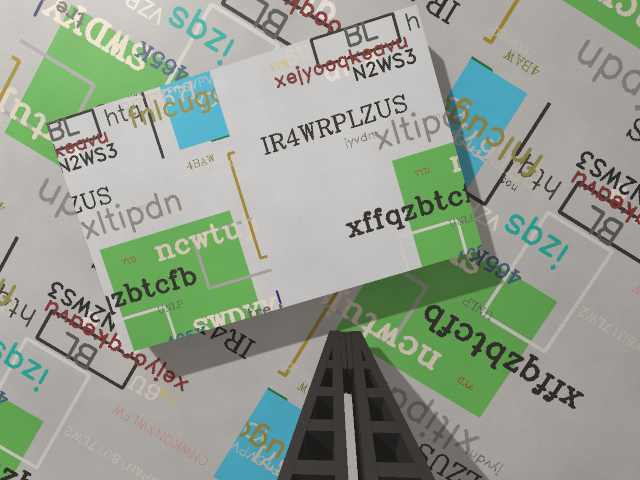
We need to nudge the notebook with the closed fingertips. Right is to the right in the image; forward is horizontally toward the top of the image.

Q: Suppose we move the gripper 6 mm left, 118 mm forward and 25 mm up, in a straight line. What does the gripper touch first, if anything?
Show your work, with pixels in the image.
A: Path of the gripper's tip: [344, 343] to [334, 28]
Height above the table: 5 mm to 30 mm
After 18 mm, a finger hits the notebook at [328, 292].
Answer: The notebook
